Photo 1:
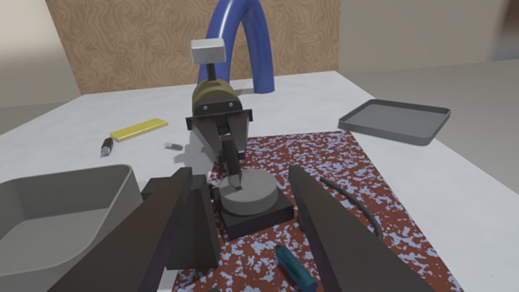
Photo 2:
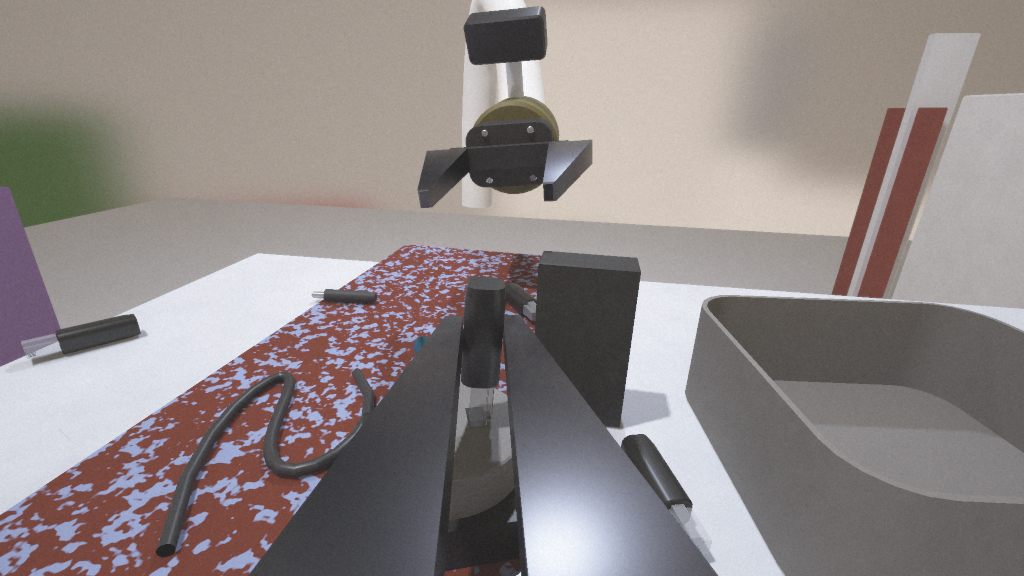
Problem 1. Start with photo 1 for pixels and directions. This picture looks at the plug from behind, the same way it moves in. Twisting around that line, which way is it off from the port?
Clockwise.
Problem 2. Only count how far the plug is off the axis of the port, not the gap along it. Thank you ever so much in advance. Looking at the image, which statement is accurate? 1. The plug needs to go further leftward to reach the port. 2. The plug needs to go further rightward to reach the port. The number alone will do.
2
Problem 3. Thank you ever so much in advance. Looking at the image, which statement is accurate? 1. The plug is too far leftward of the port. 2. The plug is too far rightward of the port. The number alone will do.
1
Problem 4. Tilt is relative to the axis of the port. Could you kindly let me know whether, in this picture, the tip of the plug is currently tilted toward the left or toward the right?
The tip is tilted toward the right.
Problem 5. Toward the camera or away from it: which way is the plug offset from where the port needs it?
Away
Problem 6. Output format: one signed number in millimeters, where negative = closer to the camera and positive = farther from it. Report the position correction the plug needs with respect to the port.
-1.9
